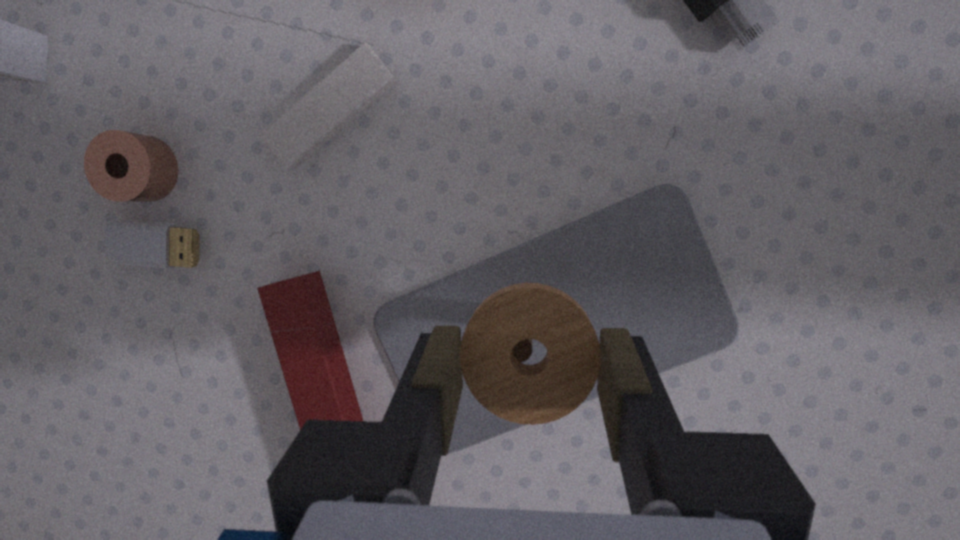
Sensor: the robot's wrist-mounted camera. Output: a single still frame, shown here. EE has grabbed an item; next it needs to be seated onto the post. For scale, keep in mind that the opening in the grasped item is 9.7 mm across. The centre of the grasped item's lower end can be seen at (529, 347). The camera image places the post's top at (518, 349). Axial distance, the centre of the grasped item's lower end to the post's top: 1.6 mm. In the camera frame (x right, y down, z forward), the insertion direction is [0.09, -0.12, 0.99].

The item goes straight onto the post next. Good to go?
Not yet. Move the item 3 mm left and 1 mm down in the image. Then slide it straight on.
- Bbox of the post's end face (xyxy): [504, 335, 532, 363]
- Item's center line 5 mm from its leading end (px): (529, 352)
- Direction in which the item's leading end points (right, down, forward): [0.09, -0.12, 0.99]
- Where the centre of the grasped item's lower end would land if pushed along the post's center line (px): (529, 345)
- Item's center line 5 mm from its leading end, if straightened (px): (529, 352)
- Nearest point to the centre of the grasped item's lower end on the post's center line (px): (518, 350)
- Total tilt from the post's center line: 0.1°
